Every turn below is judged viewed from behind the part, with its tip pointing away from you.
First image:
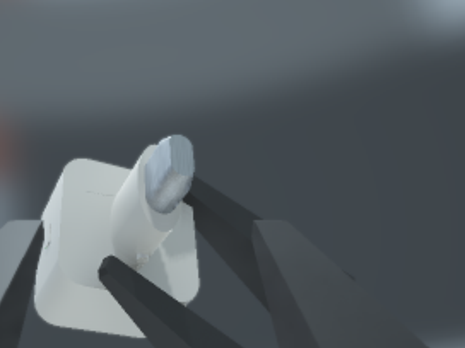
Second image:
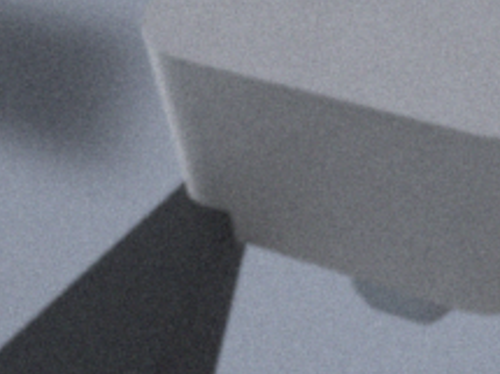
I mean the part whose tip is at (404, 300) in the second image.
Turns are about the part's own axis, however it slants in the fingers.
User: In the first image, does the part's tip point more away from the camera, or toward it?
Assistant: toward
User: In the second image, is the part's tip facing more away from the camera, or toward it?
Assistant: away
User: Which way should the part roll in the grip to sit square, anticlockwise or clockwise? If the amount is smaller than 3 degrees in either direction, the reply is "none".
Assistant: anticlockwise
